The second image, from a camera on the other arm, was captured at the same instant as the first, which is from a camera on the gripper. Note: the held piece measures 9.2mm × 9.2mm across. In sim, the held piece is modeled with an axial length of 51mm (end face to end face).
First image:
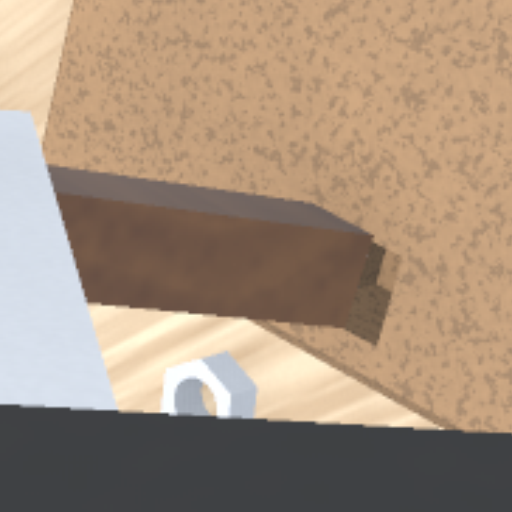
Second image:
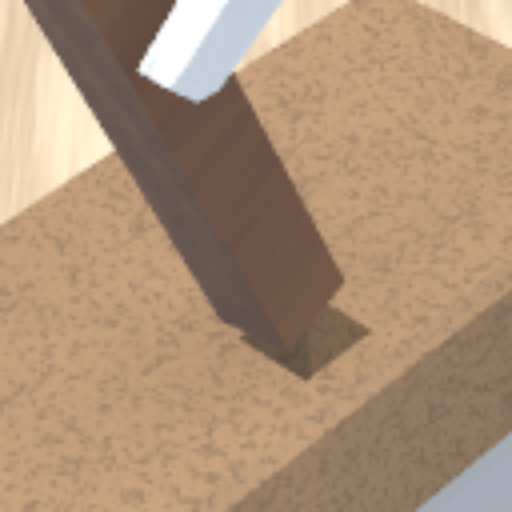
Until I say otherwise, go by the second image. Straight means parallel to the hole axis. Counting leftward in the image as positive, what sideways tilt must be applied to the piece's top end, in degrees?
-17°
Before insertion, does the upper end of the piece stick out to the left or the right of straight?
left
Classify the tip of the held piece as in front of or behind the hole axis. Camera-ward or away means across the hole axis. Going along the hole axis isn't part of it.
Behind
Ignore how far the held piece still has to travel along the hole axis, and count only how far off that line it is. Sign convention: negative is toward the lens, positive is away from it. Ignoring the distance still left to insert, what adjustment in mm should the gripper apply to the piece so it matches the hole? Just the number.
-1.2
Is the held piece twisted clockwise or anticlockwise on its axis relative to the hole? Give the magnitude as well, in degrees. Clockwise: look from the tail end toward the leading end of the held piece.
Anticlockwise, 4°
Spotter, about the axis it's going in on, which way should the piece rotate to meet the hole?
Clockwise
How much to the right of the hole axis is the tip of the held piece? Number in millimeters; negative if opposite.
-1.7
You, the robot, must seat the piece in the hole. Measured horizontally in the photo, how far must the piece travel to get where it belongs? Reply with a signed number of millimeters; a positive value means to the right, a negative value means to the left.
+1.7 mm
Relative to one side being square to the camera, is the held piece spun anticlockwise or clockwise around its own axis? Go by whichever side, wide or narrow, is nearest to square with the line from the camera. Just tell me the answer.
Anticlockwise
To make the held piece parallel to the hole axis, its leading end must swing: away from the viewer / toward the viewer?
Toward
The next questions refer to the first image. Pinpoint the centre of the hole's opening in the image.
(349, 281)
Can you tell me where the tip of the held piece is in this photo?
(331, 264)
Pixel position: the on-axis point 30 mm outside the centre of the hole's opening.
(146, 335)
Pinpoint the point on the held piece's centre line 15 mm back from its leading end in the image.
(208, 249)
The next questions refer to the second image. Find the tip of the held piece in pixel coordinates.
(284, 304)
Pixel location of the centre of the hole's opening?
(304, 334)
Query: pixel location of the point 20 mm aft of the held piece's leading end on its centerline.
(207, 171)
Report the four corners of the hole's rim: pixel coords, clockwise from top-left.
(237, 337), (304, 288), (372, 330), (305, 381)
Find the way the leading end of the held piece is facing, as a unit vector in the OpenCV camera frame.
[0.29, 0.48, 0.83]
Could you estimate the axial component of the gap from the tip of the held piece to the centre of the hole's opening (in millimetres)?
3.1 mm
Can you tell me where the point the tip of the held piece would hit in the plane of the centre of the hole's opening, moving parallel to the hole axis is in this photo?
(286, 327)
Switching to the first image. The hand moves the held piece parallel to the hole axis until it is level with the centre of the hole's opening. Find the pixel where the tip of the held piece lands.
(350, 260)
